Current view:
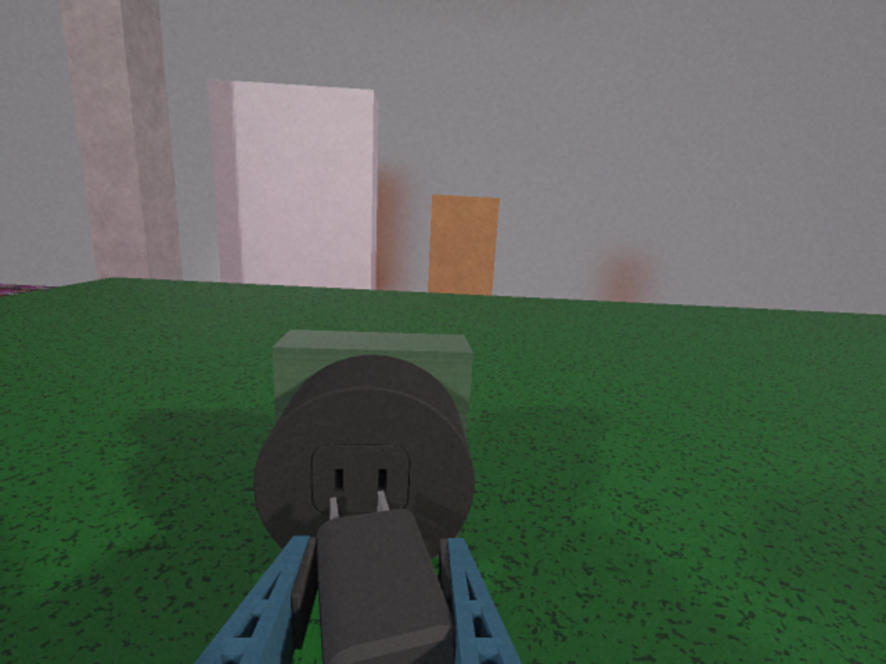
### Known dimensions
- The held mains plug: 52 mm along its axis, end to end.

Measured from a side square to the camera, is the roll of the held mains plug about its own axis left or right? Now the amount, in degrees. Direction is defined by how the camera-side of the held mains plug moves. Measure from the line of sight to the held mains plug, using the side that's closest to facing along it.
10 deg right
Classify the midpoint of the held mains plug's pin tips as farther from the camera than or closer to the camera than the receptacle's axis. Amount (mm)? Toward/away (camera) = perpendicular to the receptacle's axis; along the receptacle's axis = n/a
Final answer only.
0.2 mm closer
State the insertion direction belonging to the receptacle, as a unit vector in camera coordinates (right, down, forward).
[-0.08, -0.24, 0.97]
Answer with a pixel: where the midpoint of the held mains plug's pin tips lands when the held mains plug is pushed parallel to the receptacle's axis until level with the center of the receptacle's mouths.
(360, 480)
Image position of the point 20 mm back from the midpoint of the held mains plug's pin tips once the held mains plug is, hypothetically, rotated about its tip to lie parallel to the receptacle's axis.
(348, 557)
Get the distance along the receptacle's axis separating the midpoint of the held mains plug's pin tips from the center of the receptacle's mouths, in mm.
11.3
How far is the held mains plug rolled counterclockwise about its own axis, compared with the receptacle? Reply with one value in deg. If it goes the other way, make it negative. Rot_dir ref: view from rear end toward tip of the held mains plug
0
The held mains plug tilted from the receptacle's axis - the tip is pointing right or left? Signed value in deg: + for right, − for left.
-13
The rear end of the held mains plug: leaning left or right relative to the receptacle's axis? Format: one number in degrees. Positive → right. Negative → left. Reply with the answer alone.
+13
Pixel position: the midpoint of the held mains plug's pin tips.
(356, 503)
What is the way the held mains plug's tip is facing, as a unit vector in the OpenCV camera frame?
[-0.30, -0.26, 0.92]
